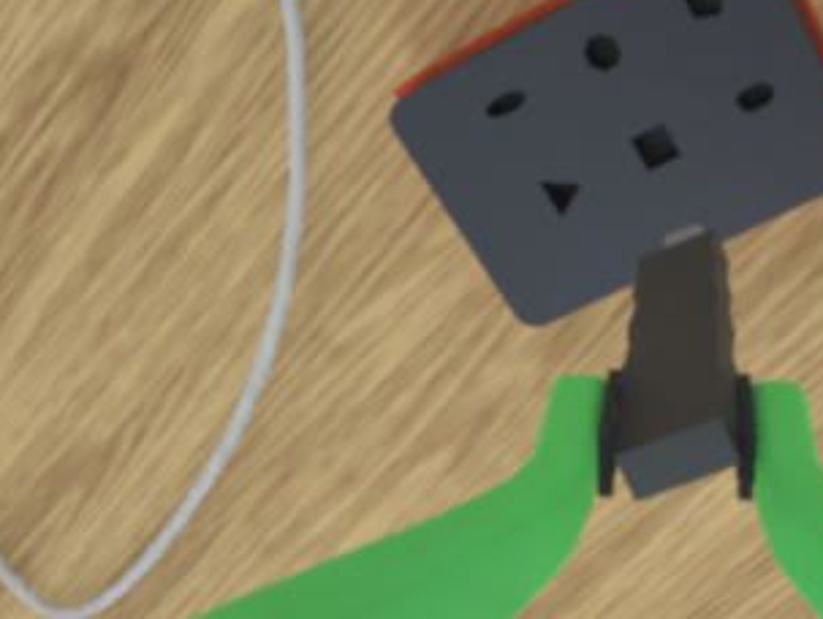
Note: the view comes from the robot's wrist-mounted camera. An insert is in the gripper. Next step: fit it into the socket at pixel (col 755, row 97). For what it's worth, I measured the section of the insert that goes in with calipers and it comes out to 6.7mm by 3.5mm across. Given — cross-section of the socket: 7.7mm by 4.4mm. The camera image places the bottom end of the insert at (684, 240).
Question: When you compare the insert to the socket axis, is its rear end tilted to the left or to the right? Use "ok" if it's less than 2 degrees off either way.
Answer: right
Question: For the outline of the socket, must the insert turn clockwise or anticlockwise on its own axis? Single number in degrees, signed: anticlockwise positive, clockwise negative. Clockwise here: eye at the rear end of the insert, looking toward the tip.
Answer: 6
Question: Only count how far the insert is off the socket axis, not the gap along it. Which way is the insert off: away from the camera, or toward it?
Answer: away
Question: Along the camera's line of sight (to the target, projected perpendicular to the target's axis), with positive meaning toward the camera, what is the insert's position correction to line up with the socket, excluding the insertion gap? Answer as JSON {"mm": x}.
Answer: {"mm": 5.5}
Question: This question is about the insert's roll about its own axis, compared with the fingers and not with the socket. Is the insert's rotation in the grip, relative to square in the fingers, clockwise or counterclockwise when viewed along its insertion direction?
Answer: Counterclockwise
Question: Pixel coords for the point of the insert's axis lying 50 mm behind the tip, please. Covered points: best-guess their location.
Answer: (679, 387)
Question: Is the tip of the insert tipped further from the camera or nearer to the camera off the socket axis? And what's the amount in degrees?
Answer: further, 4 degrees
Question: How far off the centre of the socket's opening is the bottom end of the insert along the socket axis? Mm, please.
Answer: Hard to tell when looking along the axis: about 53 to 76 mm. A side view would help.
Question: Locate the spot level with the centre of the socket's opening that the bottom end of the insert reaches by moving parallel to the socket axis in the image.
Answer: (715, 117)
